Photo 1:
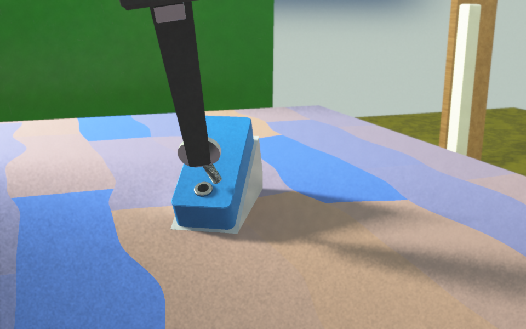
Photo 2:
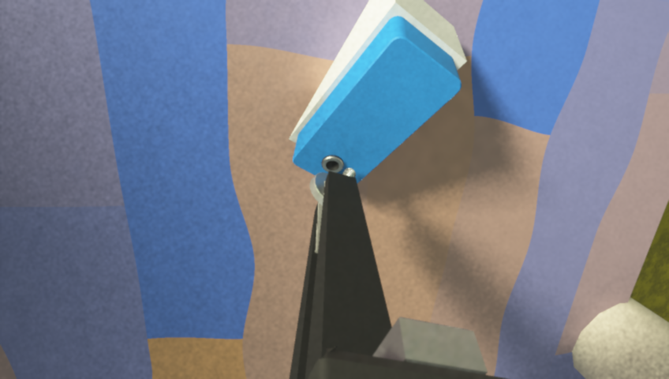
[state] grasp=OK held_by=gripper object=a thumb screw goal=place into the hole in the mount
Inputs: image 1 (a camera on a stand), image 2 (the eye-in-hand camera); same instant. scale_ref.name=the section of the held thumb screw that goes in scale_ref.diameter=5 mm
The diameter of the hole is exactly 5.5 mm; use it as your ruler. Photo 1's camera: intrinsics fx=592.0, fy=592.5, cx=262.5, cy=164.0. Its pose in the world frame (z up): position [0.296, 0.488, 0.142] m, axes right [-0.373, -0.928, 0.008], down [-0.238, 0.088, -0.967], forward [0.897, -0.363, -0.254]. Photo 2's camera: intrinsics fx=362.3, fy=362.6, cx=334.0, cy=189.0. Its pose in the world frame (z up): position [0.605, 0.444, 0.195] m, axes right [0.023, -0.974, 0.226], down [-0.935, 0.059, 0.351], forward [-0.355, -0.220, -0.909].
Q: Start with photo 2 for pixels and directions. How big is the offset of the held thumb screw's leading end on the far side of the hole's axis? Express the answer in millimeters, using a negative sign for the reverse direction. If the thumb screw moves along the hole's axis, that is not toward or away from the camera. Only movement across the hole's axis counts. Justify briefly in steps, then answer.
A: Photo 2: tip at (350, 173), hole at (332, 165)
Photo 1: tip at (217, 180), hole at (203, 188)
Let g be the gap along the axis, d the offset away from photo 2's camera, and s the offset to the right in photo 2
s ≈ 7.4 mm
In photo 2 it looks 2.3 mm out along the axis: 0.68 g + 0.73 d - 0.03 s = 2.3
In photo 1 it looks 2.0 mm out along the axis: 0.7 g - 0.71 d + 0.14 s = 2.0
Solving: g = 2.5 mm, d = 1.1 mm
Answer: 1.1
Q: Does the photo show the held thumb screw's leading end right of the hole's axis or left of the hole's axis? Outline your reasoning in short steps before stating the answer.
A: Tip at (350, 173), hole at (332, 165)
Gap along the axis ≈ 2.5 mm
Pushed straight in, it lands at (350, 169)
Its miss has a component of 18.1 px right
Scale that way ≈ 2.45 px/mm
Offset = 18.1 / 2.45 = 7.4 mm
Answer: Right
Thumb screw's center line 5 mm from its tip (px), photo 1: (212, 173)
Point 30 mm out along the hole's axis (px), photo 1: (193, 142)
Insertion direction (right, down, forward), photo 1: [0.07, 0.71, 0.70]
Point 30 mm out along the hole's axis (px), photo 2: (326, 223)
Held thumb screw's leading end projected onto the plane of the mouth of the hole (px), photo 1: (218, 184)
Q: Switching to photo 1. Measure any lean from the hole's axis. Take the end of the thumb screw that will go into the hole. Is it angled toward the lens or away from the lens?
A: Toward the lens
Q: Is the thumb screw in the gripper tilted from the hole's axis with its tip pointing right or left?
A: Right
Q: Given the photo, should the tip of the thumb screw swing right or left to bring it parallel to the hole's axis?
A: Left
